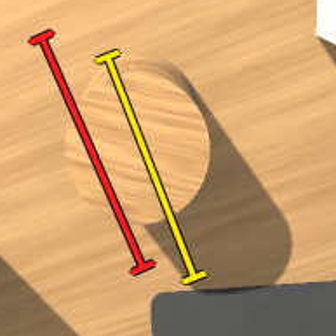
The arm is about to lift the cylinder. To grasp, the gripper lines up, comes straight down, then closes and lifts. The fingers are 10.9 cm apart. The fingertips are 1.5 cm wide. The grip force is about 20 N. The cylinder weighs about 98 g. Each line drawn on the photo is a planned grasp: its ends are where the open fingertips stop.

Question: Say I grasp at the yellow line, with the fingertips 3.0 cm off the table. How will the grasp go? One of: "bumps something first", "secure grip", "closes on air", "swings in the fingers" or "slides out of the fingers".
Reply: secure grip
